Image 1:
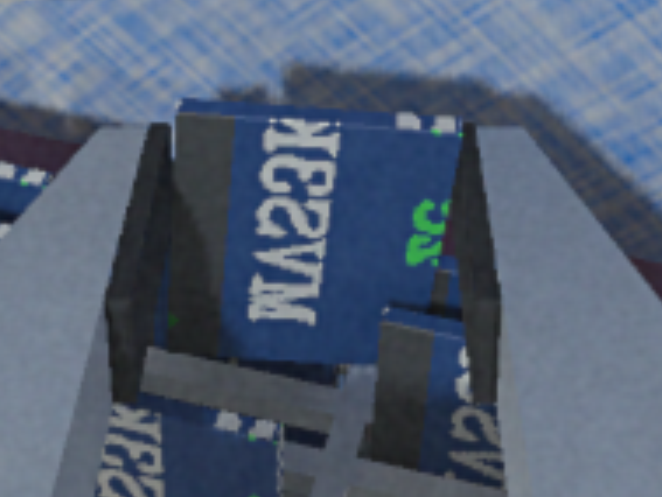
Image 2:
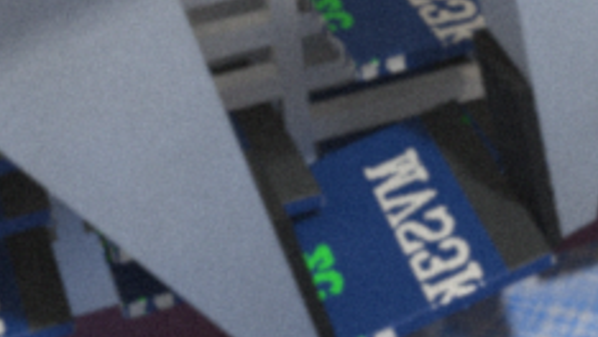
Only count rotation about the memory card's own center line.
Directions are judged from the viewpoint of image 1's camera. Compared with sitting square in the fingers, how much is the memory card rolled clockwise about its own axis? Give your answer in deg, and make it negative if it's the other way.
0
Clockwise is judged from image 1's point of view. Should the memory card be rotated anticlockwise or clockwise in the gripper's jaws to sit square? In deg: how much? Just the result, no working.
0 degrees
